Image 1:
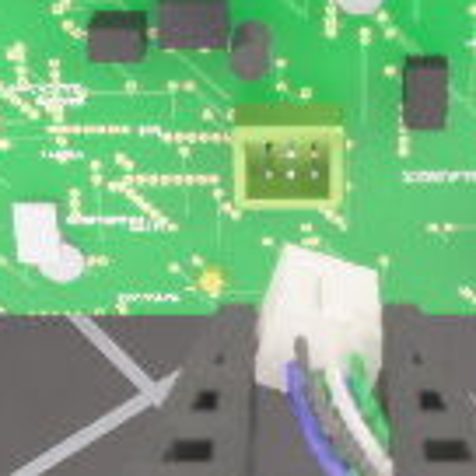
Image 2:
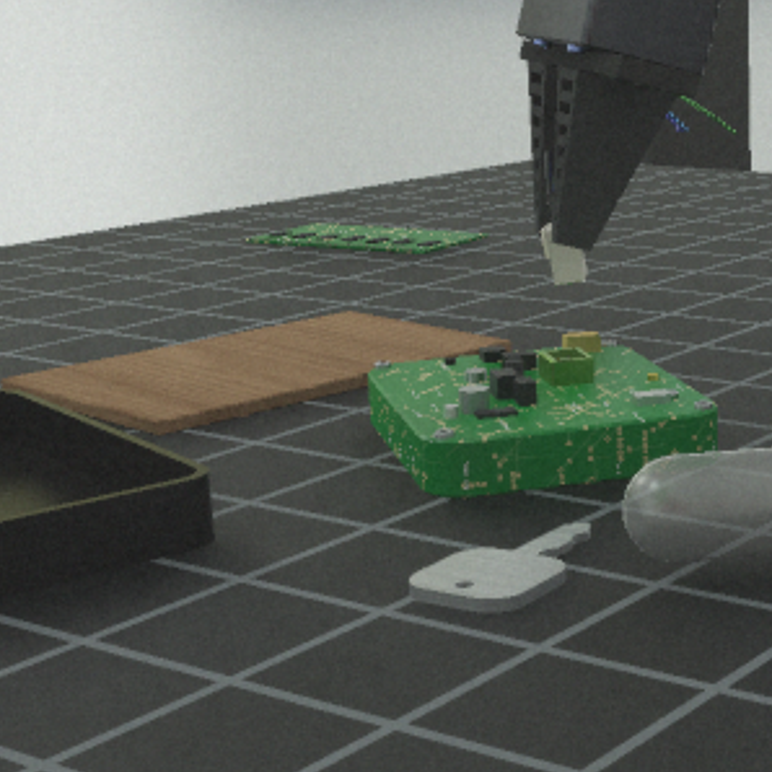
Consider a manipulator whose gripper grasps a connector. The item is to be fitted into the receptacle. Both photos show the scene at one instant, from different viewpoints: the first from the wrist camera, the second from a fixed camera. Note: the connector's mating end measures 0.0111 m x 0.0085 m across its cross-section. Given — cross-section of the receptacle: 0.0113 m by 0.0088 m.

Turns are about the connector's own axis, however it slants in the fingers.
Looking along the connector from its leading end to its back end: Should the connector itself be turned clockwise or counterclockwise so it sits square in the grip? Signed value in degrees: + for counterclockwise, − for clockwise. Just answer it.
-19

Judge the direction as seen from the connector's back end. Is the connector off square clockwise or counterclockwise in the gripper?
clockwise

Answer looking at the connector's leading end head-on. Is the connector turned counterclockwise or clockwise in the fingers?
counterclockwise
